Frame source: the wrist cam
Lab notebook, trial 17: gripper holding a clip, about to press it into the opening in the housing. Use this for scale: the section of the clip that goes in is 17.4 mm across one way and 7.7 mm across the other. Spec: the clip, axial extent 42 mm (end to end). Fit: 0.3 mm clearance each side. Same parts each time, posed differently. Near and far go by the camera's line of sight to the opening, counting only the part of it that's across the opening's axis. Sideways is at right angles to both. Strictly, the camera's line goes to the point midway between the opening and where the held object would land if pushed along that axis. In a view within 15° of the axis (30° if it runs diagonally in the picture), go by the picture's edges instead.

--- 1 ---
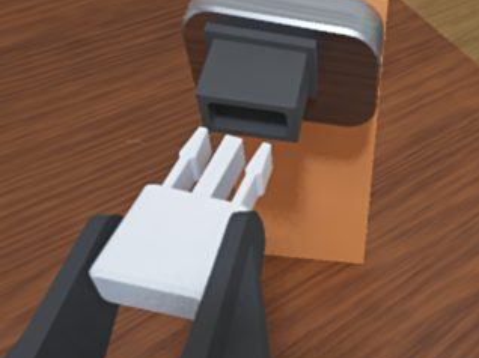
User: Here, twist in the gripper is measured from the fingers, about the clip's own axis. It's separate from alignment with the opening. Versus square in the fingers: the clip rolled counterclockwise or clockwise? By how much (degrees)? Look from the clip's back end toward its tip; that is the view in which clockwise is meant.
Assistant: Clockwise, 14°
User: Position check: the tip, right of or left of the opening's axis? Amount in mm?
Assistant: Left, 0.8 mm
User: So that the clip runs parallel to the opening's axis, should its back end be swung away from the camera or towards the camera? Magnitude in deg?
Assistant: 0°
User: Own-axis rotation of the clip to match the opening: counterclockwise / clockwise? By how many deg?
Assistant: 0°
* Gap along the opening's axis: 12.3 mm

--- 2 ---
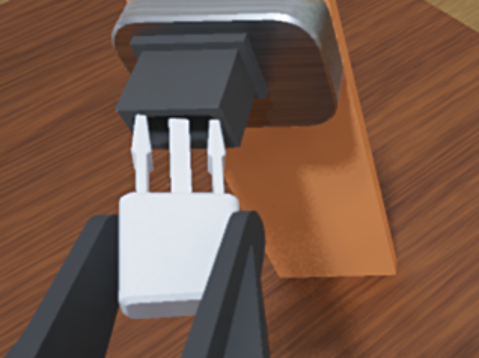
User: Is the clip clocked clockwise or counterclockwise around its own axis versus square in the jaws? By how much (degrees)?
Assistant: Clockwise, 24°
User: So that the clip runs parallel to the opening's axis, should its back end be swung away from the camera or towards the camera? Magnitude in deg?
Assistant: Towards, 3°
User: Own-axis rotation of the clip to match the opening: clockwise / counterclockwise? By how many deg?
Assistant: Counterclockwise, 23°
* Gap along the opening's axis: 2.6 mm

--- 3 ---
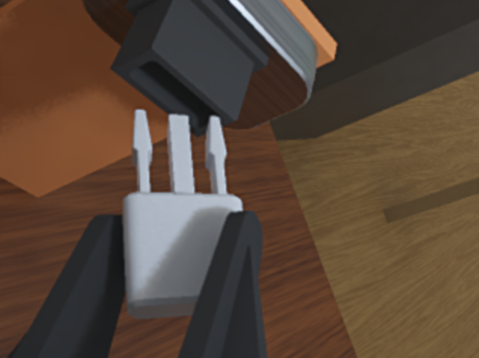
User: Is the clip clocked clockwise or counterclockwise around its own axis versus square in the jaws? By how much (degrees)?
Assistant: Clockwise, 31°
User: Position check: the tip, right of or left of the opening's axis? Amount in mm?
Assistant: Right, 1.9 mm
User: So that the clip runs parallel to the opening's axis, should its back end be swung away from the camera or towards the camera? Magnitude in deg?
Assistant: Towards, 6°
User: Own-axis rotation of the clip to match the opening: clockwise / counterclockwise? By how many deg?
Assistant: Clockwise, 35°
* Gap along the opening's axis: 5.8 mm

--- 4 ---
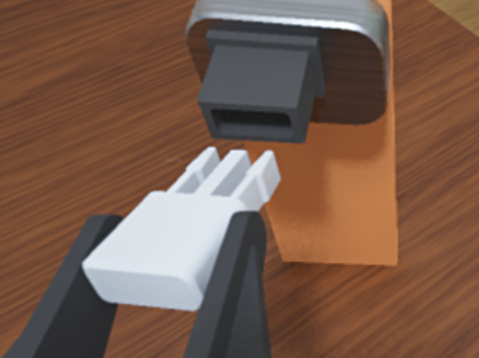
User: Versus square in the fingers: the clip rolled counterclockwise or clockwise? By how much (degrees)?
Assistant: 0°
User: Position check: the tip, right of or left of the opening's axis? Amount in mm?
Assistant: Right, 0.6 mm
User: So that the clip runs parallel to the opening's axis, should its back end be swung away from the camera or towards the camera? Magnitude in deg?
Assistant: Away, 9°
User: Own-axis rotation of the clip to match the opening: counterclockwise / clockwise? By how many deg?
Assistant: Clockwise, 8°
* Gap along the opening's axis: 11.3 mm

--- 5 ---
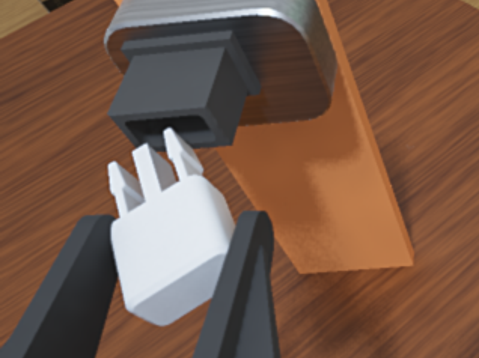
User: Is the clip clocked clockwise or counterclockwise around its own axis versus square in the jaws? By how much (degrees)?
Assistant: Counterclockwise, 16°
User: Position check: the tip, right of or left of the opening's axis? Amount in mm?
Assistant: Left, 1.8 mm
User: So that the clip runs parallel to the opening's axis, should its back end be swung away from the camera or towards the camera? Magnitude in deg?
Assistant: Away, 21°
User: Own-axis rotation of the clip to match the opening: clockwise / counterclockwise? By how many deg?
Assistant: Clockwise, 10°
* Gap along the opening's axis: 5.4 mm
